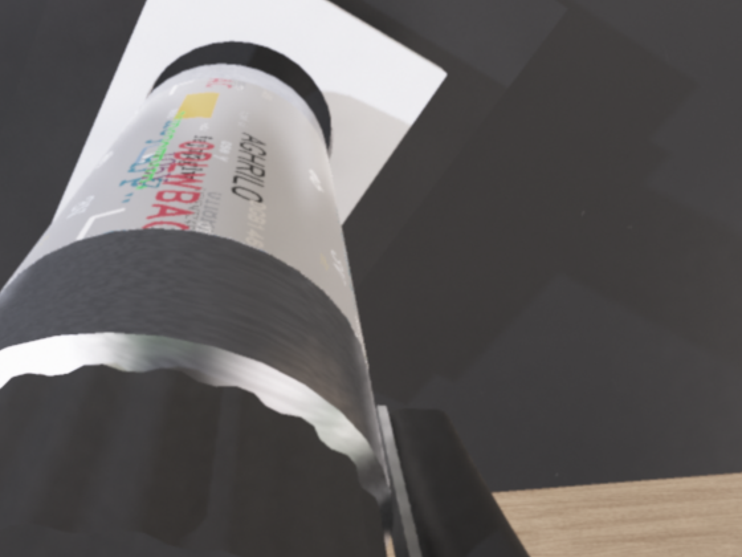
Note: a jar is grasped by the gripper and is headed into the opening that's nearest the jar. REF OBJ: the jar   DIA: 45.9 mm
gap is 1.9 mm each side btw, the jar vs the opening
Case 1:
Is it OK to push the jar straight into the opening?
Yes. It's lined up and straight, so guide it straight in.
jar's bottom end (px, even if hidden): x=227, y=160
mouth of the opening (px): x=236, y=139
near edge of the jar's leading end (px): x=247, y=74
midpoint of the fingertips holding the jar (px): x=166, y=422
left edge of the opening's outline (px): x=140, y=115
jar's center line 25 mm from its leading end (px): x=216, y=211
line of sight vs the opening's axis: 21 degrees
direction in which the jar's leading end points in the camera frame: [0.01, -0.44, 0.90]
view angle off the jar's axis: 24 degrees
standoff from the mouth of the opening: 15.1 mm
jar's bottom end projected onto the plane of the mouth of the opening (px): x=233, y=137
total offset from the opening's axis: 0.9 mm
